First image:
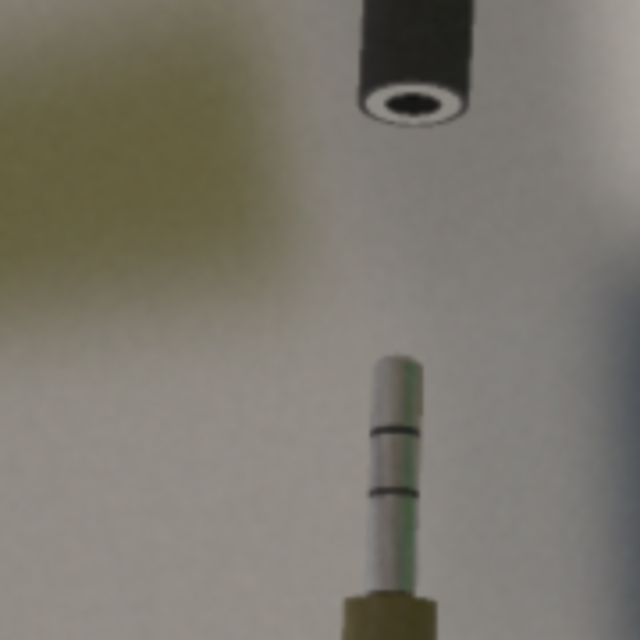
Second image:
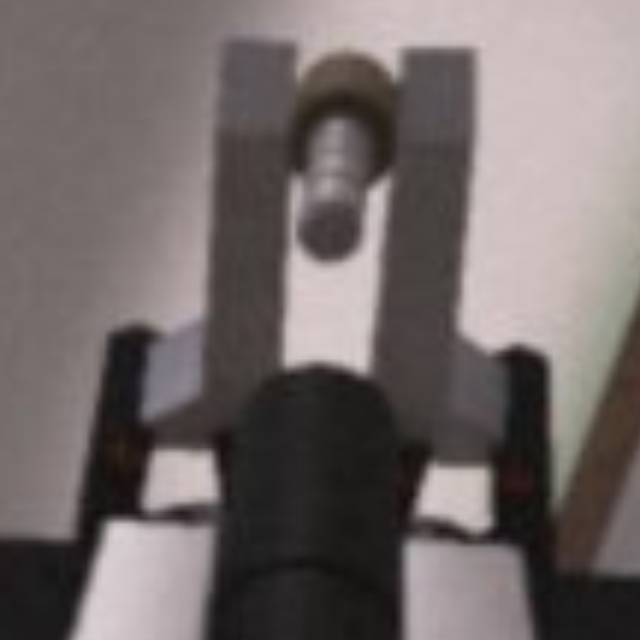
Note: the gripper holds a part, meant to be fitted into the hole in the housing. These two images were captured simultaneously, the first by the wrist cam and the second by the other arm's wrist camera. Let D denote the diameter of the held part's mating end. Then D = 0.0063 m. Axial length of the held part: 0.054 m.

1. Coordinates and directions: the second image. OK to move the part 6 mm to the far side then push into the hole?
No. Swing the part's back end 5° to the near side, pivoting on its tip. Then make that move, and push it straight in.
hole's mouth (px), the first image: [413, 104]
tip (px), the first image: [398, 360]
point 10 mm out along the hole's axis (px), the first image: [408, 189]
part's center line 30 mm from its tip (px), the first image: [390, 601]
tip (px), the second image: [329, 234]
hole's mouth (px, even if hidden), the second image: [318, 434]
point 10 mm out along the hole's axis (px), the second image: [321, 380]
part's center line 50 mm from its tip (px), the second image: [347, 95]
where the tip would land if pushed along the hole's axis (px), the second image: [319, 374]
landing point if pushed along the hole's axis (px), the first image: [410, 123]
